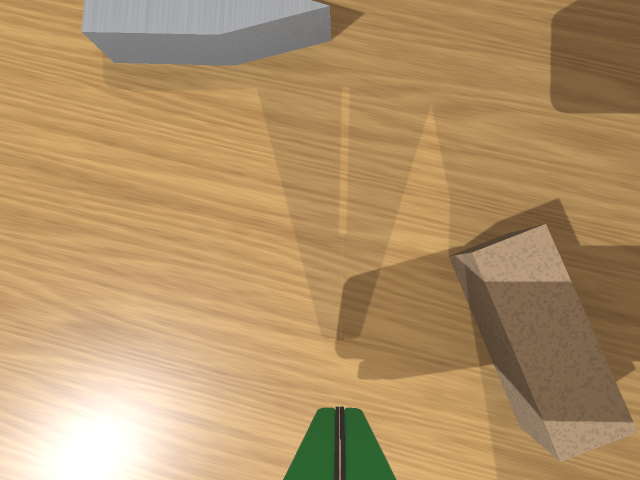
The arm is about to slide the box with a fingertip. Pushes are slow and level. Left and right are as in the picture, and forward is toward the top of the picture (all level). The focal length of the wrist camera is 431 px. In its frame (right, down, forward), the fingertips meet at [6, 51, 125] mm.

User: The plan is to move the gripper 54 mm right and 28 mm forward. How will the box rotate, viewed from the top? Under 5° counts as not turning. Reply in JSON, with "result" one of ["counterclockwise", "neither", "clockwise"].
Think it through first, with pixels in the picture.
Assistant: The push goes from [339, 414] to [524, 316].
In the picture, it goes mostly right.
The center of mass is at [531, 333]. Projected to the push's height, it's at [542, 336].
The push's line passes above the center of mass.
Pushing right, above the center of mass, turns it clockwise.
Answer: {"result": "clockwise"}
